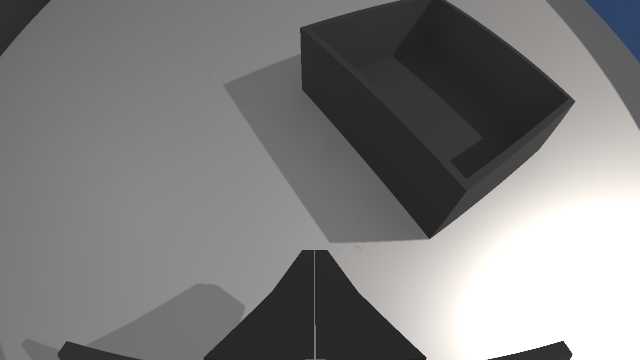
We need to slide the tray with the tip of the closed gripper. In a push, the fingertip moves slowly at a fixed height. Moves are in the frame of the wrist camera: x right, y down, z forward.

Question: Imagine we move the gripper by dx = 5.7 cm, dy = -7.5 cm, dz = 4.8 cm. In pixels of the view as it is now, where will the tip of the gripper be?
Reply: (427, 95)

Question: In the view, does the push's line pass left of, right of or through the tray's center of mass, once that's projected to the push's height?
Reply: Through it

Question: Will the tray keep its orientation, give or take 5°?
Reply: Yes.
